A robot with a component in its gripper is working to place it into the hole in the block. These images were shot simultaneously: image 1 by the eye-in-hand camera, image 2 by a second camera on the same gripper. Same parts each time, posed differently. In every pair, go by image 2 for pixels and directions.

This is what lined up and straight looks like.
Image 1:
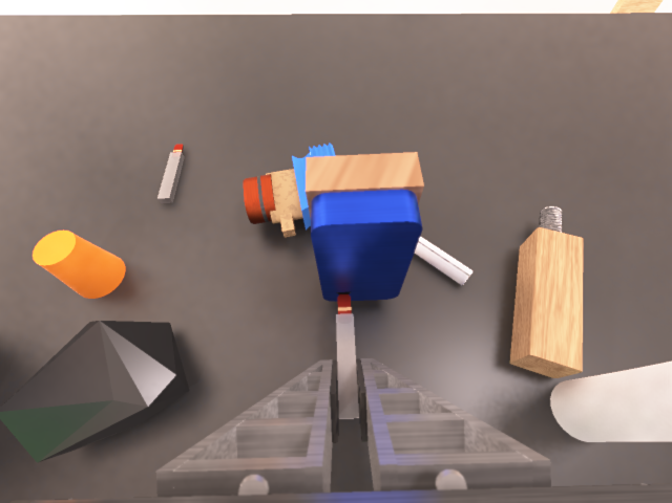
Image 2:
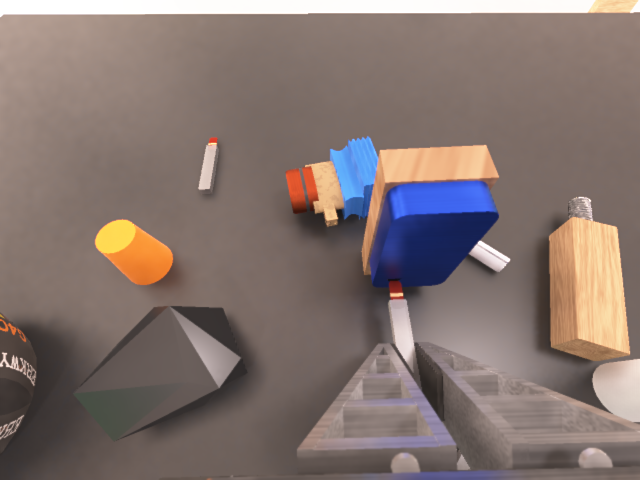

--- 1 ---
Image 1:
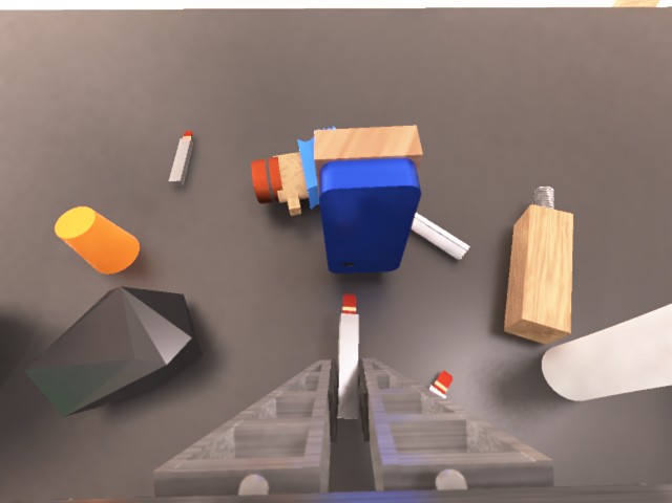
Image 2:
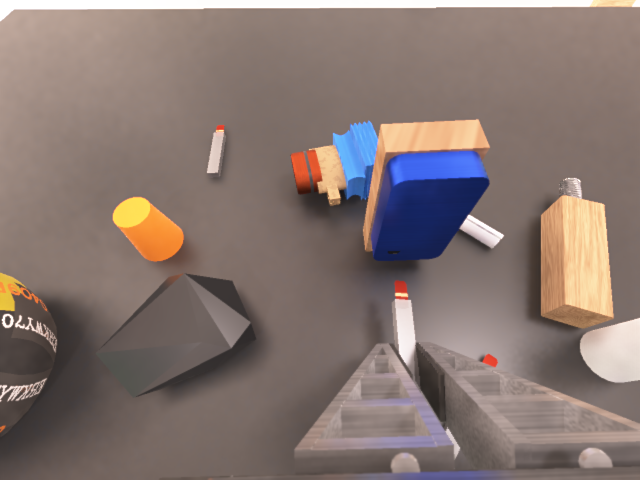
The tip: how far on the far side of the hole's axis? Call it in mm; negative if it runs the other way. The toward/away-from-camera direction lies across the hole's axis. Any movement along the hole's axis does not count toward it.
-2
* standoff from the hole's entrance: 16 mm
